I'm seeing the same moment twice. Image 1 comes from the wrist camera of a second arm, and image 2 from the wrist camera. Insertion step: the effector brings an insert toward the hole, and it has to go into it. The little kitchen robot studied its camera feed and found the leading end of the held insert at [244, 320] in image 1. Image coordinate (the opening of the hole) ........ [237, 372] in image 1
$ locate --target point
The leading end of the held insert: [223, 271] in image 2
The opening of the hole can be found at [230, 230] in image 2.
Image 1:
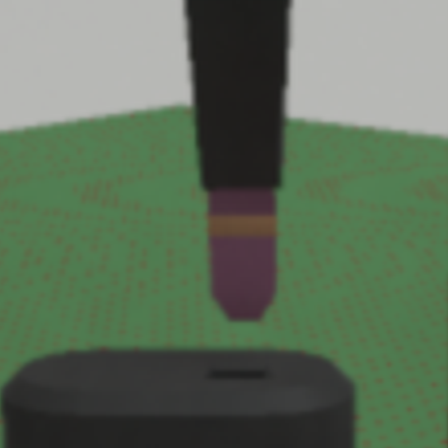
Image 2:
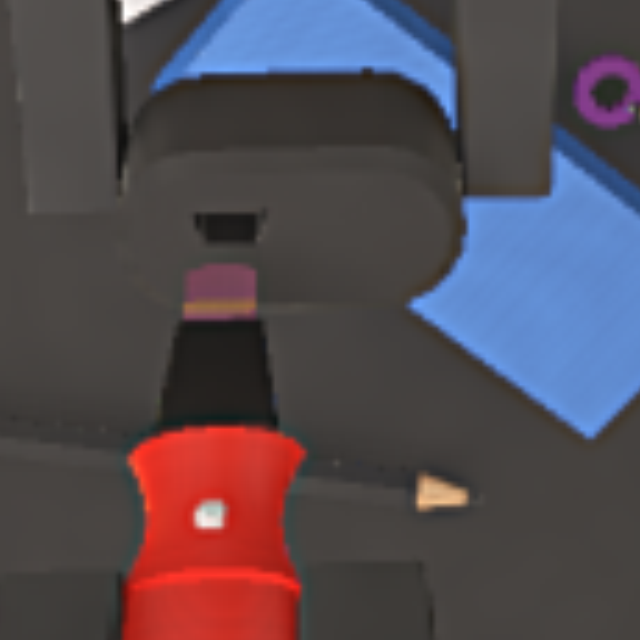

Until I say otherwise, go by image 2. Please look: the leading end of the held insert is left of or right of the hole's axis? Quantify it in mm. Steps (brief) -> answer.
Leading end at [223, 271], hole at [230, 230]
Gap along the axis ≈ 4.5 mm
Pushed straight in, it lands at [225, 248]
Its miss has a component of 4.2 px left
Scale that way ≈ 10.63 px/mm
Offset = 4.2 / 10.63 = 0.4 mm
=> 0.4 mm left
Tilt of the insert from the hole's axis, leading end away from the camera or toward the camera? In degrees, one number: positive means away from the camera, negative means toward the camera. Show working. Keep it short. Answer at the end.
Leading end at [223, 271]
50 mm back along its center line: [211, 604]
If it were straight, that would be at [200, 604]
The difference has a component of 1.0 px toward the camera
At about 11.61 px/mm, that's 1.0 / 11.61 = 0.1 mm
Its back end leans asin(0.1 / 50) = 0° that way
=> 0
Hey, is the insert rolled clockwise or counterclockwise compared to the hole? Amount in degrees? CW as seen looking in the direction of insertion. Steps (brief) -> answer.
Across its leading end, its midline runs from [208, 271] to [239, 270]
Matched to the hole, that would run from [208, 271] to [239, 270]
So it's rolled about 0°
=> 0 degrees
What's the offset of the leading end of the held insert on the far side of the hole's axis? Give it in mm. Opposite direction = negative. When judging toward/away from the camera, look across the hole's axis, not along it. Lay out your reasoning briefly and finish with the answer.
Image 2: leading end at [223, 271], hole at [230, 230]
Image 1: leading end at [244, 320], hole at [237, 372]
Let g be the gap along the axis, d the offset away from image 2's camera, and s the offset to the right in image 2
s ≈ -0.4 mm
In image 2 it looks 3.8 mm out along the axis: 0.45 g + 0.89 d = 3.8
In image 1 it looks 4.9 mm out along the axis: 0.96 g + 0.28 d + 0.04 s = 4.9
Solving: g = 4.5 mm, d = 2.0 mm
=> 2.0
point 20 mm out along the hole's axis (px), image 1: [236, 161]
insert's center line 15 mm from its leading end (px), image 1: [241, 163]
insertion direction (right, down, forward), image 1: [0.00, 0.99, 0.15]
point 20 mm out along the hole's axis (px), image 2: [223, 336]
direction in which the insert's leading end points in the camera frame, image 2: [-0.05, -0.43, 0.90]
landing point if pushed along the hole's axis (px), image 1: [244, 366]
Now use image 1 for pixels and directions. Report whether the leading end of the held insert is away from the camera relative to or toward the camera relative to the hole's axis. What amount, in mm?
1.9 mm away
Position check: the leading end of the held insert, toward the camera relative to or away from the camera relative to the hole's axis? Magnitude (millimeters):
1.9 mm away
